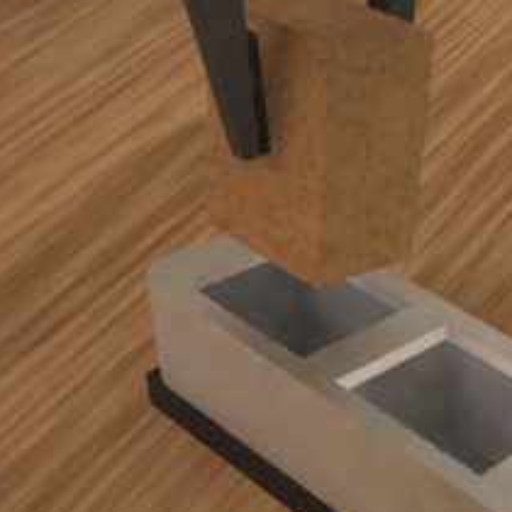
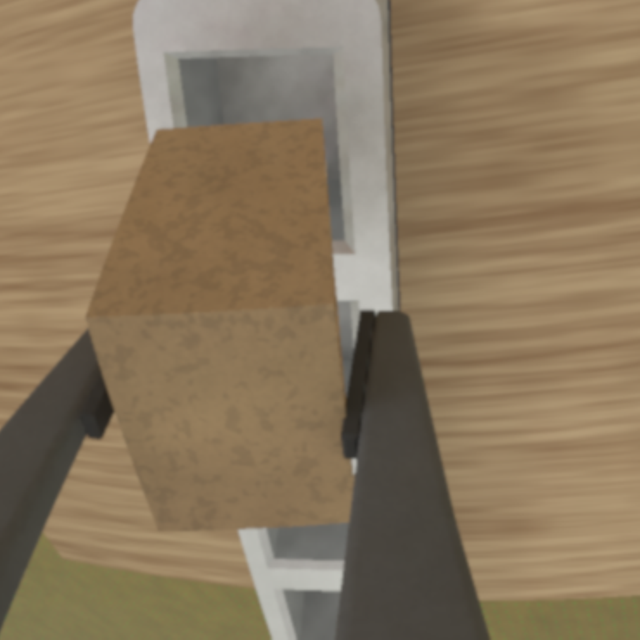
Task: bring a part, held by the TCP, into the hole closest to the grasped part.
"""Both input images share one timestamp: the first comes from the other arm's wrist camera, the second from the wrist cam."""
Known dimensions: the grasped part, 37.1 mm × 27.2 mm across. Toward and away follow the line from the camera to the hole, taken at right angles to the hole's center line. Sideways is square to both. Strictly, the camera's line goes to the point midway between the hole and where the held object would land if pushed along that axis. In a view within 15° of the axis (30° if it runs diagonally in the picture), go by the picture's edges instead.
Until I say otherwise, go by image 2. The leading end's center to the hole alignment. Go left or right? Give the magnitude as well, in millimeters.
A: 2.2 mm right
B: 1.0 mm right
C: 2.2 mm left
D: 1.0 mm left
C

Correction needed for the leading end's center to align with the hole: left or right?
Left

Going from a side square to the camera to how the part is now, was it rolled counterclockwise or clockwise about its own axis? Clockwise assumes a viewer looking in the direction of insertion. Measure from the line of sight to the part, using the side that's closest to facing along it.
Counterclockwise

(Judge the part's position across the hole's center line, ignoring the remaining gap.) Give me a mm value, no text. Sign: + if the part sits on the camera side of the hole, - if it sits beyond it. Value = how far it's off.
-4.1

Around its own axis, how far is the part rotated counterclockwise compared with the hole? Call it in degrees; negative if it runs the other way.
0.0
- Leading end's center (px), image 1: (309, 240)
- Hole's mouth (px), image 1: (298, 293)
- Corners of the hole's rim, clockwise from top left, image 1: (196, 282), (294, 242), (401, 304), (302, 351)
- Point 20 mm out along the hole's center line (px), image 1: (293, 216)
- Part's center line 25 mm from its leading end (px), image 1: (315, 132)
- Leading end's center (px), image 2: (250, 223)
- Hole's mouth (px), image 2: (261, 158)
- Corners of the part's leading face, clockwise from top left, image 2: (156, 129), (322, 117), (337, 305), (190, 314)
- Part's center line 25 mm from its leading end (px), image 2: (242, 310)
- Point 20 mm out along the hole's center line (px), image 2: (241, 212)
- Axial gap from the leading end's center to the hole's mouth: 15.7 mm
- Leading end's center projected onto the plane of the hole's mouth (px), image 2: (265, 180)
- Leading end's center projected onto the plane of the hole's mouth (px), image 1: (312, 301)

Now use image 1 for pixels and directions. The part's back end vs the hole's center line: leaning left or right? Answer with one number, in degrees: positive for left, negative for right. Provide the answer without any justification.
-5.8
